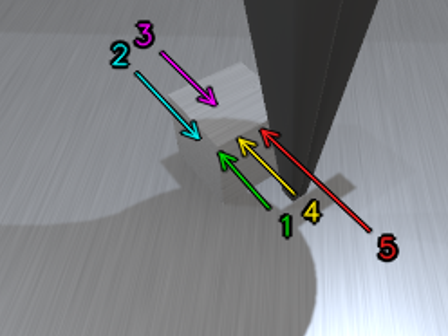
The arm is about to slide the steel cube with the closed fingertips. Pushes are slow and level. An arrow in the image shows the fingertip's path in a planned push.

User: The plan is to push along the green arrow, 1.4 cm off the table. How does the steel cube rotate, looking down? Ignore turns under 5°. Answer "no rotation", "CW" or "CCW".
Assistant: CW
